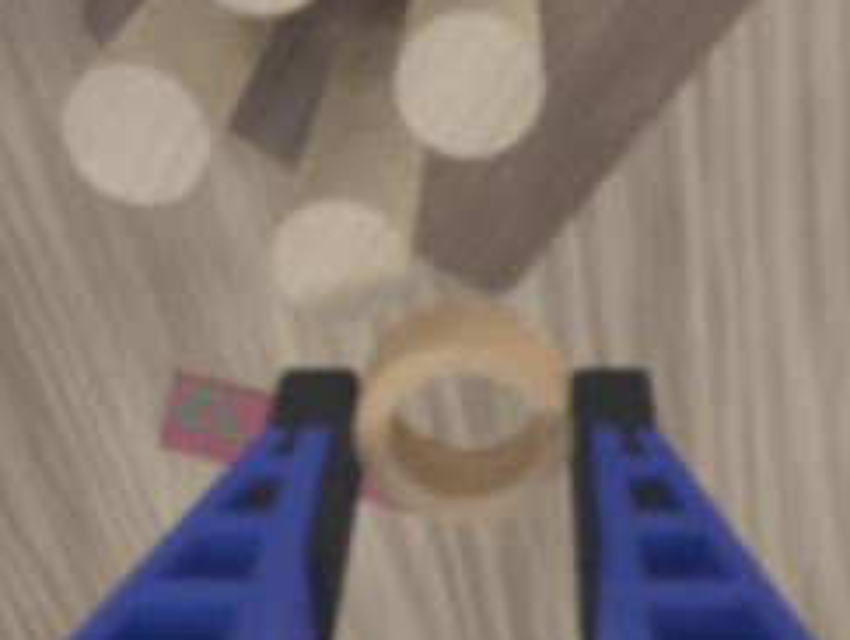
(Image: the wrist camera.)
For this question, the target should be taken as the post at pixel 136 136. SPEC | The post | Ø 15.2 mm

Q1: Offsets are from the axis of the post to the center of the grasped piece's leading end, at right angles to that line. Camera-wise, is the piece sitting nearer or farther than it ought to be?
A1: farther

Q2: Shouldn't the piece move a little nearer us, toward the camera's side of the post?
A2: Yes
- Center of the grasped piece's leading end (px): [466, 390]
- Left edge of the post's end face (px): [62, 113]
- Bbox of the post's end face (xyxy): [61, 64, 209, 204]
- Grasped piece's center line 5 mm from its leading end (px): [465, 415]
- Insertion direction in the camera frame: [-0.01, -0.57, 0.82]
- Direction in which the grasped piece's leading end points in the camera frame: [-0.01, -0.57, 0.82]
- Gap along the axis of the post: 9.3 mm
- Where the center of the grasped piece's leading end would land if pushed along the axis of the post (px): [467, 346]
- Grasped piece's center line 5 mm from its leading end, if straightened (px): [465, 415]
